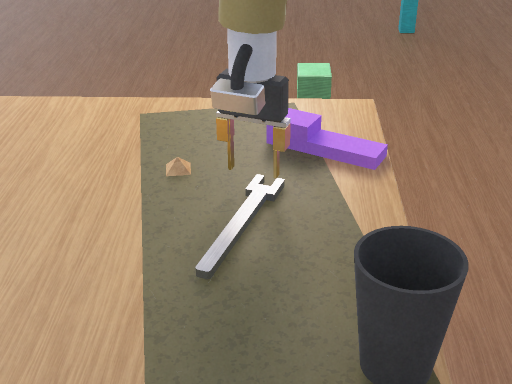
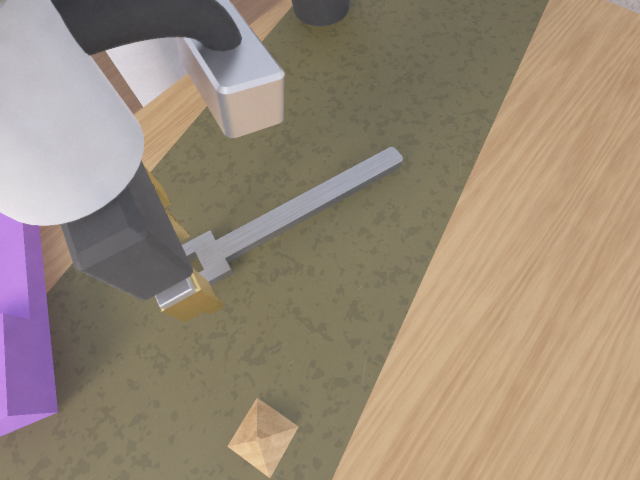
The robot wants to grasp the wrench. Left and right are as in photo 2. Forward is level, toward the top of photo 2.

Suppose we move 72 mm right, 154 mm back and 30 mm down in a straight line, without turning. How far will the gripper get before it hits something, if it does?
About 72 mm
